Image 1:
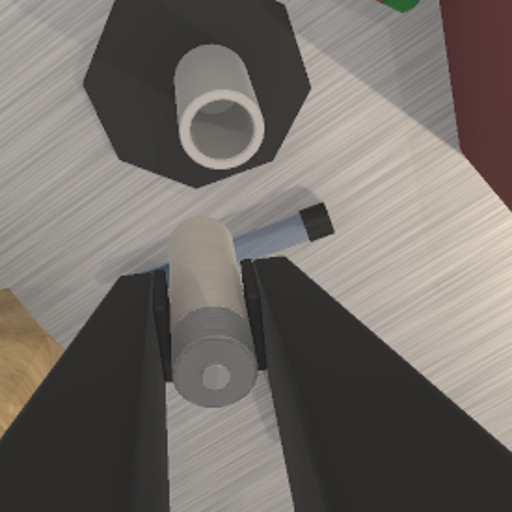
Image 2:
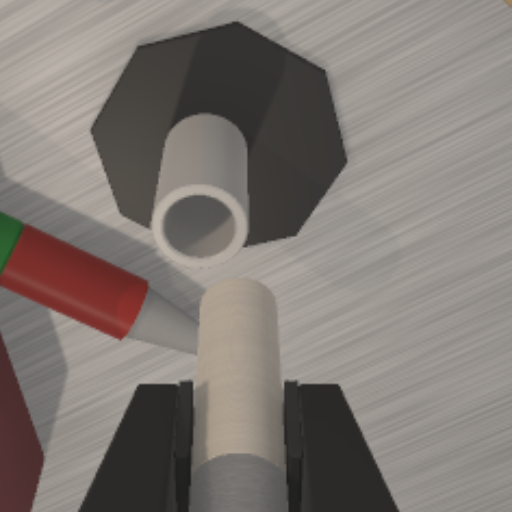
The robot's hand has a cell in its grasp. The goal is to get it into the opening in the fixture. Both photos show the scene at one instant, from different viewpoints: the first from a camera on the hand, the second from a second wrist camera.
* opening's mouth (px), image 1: [222, 131]
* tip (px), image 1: [200, 245]
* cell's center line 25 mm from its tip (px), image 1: [207, 300]
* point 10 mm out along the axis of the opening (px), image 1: [225, 146]
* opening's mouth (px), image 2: [199, 228]
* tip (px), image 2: [238, 306]
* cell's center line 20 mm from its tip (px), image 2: [238, 386]
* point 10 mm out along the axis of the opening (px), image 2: [197, 251]
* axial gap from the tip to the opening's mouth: 42 mm
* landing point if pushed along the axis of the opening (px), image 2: [239, 195]
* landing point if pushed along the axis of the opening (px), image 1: [191, 164]
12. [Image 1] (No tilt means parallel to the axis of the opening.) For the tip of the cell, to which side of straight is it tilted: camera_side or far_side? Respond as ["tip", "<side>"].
["tip", "far_side"]
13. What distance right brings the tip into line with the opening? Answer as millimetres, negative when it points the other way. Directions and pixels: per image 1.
10
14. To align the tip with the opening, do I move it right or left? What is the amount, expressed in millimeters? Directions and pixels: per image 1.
10 mm right
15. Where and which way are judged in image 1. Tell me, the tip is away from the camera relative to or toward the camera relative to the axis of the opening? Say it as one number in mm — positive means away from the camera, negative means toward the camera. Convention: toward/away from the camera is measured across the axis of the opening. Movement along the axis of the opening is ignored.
8
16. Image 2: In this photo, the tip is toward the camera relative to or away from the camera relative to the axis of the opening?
toward
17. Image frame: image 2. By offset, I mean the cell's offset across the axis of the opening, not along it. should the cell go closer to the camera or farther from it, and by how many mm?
farther from the camera, 9 mm
